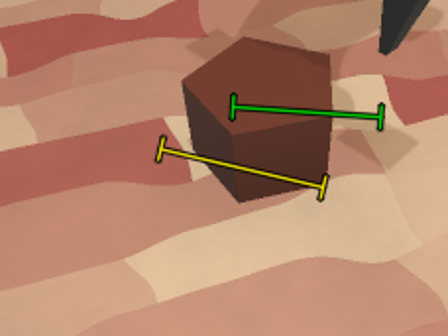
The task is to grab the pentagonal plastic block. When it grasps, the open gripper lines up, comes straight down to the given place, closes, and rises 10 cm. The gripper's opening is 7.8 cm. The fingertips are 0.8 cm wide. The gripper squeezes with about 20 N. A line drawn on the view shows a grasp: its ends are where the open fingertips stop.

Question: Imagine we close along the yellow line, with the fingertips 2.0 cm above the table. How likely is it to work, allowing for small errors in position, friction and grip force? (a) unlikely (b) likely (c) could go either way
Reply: a
